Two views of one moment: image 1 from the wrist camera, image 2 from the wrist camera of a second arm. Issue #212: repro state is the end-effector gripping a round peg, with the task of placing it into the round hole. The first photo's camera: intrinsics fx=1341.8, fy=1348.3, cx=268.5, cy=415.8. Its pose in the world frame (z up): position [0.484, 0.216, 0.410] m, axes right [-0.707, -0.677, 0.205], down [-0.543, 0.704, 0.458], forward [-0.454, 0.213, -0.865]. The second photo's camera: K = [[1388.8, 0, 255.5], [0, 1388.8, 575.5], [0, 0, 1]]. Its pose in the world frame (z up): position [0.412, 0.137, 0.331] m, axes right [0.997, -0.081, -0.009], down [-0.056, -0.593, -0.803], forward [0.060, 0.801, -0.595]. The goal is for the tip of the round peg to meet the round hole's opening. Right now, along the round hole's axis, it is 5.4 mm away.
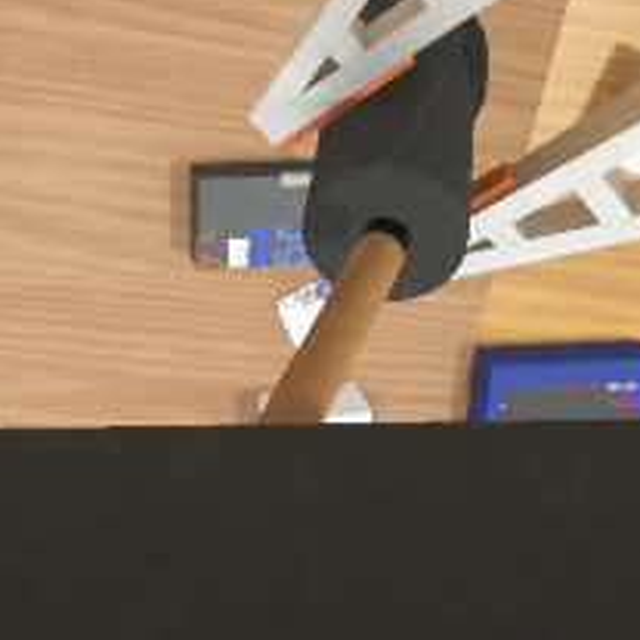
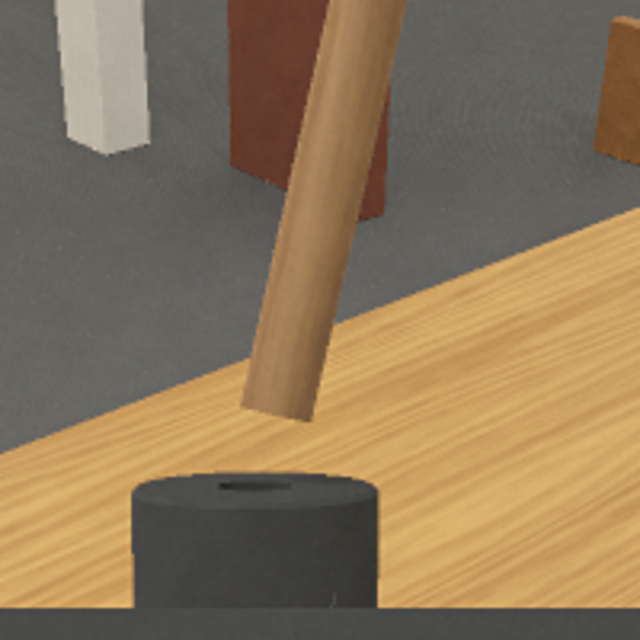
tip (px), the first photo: (379, 254)
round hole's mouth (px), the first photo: (384, 238)
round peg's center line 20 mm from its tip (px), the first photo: (326, 353)
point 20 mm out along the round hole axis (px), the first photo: (371, 358)
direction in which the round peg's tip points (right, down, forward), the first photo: [0.32, -0.56, 0.76]
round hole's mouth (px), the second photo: (254, 485)
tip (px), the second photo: (275, 415)
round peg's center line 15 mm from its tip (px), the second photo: (321, 210)
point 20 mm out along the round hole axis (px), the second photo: (253, 210)
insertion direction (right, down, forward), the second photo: [0.01, 0.98, 0.19]
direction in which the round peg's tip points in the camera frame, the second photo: [-0.22, 0.97, 0.13]
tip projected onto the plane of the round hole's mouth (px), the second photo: (275, 487)
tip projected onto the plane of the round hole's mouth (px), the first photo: (383, 224)
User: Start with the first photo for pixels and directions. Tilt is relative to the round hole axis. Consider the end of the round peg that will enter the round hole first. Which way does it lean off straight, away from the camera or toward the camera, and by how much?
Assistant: Away from the camera, 7°
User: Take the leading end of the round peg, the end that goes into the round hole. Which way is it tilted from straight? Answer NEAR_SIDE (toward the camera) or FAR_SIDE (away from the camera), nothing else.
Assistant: FAR_SIDE
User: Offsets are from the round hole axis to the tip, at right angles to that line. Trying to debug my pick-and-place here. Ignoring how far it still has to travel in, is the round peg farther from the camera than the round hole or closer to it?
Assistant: Closer
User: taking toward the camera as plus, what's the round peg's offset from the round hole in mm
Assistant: +1.8 mm
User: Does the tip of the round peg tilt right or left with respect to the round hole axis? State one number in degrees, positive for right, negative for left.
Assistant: 11
